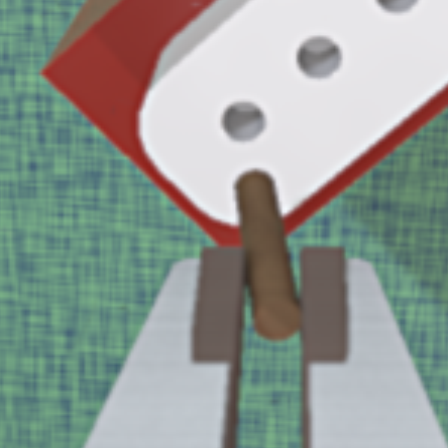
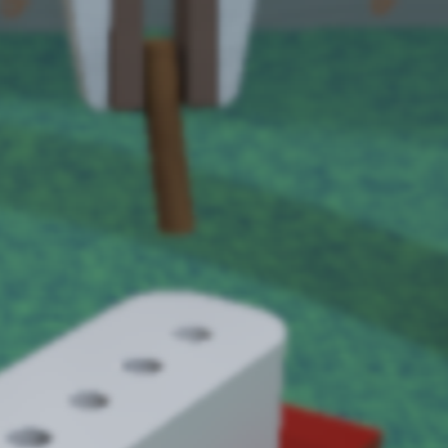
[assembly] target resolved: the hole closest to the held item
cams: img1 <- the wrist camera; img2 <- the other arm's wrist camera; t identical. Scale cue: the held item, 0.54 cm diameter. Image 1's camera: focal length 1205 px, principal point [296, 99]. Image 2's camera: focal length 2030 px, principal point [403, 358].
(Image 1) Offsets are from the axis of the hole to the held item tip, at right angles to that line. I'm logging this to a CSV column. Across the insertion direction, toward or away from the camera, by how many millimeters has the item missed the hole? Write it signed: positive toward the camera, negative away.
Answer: -2.8
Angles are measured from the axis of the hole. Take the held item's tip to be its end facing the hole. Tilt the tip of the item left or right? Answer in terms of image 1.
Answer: Right
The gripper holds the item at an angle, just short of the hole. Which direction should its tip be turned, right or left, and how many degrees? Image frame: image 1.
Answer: Right, 8 degrees
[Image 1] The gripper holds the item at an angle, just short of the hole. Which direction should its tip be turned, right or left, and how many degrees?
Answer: Right, 8 degrees
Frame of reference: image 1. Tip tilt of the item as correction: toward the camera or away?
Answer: As correction, the tip should be tilted 6° away from the camera.
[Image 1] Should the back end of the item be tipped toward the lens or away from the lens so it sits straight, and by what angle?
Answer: Toward the lens, 6°
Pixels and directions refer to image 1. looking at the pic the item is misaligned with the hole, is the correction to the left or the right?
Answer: to the left
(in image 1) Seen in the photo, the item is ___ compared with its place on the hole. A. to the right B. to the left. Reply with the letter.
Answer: A
